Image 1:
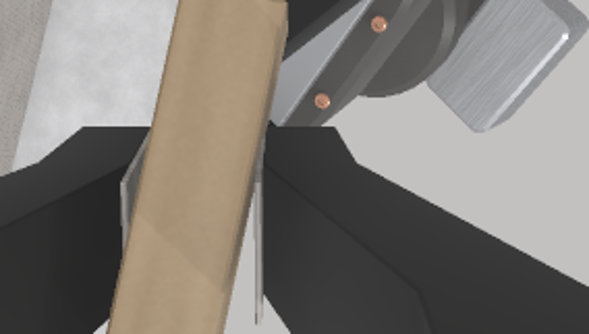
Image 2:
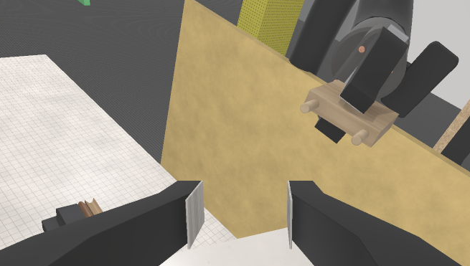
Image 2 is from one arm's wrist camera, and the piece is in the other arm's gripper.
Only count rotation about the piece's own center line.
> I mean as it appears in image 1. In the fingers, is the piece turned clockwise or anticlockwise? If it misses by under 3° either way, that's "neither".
clockwise
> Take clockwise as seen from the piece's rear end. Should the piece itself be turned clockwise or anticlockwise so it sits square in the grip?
anticlockwise
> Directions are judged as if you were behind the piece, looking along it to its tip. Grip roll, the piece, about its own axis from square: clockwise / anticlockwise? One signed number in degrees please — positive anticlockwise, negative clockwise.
-12
